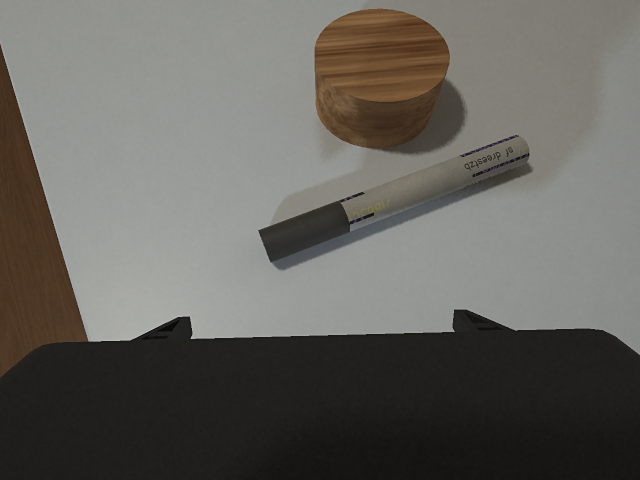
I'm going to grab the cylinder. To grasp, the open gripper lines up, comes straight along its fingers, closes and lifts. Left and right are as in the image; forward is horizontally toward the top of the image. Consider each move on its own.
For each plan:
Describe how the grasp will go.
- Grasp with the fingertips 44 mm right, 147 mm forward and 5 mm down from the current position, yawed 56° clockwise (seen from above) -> The fingers miss it, and close on air.
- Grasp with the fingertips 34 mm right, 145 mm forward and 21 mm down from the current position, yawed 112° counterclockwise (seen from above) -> It's held firmly, and lifts cleanly.
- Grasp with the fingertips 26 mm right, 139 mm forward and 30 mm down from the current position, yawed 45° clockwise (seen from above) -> It's held firmly, and lifts cleanly.
